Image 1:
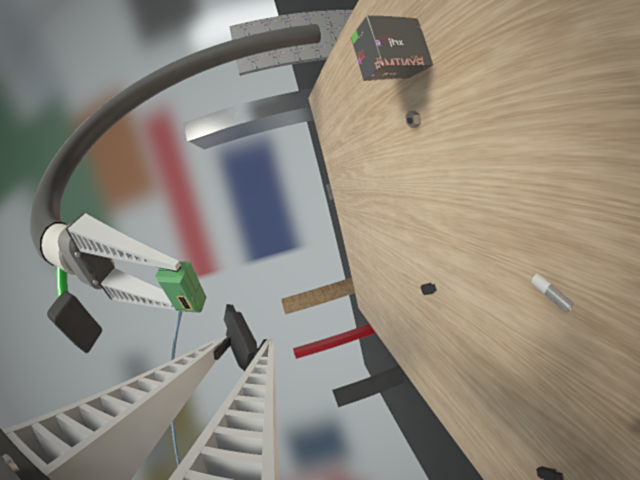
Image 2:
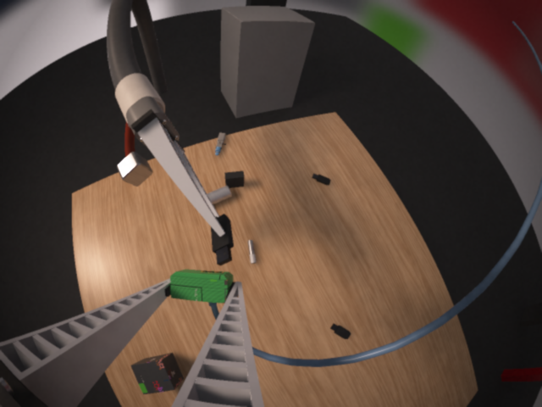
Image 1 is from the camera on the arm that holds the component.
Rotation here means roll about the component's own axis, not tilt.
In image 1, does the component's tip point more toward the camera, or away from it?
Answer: away
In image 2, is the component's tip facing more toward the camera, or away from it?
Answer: toward
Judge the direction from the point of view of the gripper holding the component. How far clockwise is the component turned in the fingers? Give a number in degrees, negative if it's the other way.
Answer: +22.3
